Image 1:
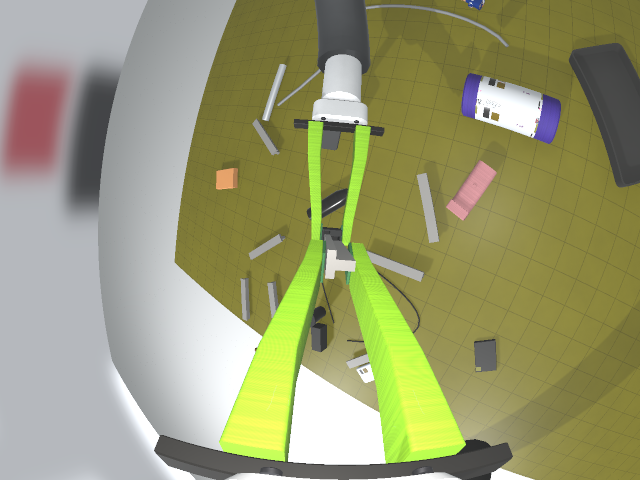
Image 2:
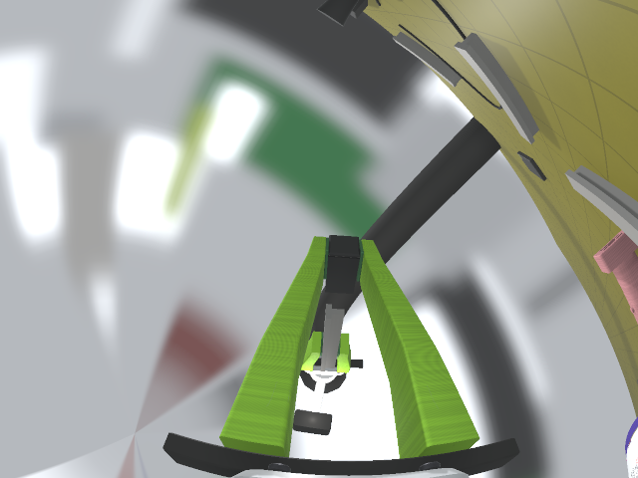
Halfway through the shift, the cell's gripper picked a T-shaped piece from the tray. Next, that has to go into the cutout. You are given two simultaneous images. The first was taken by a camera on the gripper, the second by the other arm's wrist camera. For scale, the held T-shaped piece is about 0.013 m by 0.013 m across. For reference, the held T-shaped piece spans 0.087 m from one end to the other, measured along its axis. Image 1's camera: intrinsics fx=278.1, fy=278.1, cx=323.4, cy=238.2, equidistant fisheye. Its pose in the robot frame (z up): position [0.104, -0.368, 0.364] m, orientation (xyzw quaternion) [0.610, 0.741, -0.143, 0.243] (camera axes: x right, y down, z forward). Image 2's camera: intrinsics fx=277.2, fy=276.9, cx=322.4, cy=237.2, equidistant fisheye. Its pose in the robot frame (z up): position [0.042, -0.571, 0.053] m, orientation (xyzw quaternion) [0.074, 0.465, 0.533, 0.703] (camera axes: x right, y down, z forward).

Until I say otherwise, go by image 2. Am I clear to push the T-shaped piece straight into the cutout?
Yes. It's lined up and straight, so push it straight in.
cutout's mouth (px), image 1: (331,239)
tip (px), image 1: (332,243)
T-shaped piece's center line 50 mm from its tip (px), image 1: (336,253)
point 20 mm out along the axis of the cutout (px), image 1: (332,241)
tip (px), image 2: (335,311)
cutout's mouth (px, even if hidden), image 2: (339,283)
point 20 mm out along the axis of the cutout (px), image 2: (336,303)
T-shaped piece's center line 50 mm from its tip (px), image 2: (330,346)
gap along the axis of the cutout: 29.5 mm
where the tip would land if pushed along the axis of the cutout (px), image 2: (338,283)
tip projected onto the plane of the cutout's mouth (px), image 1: (331,239)
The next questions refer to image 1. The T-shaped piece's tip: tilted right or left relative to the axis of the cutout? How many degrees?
0 degrees
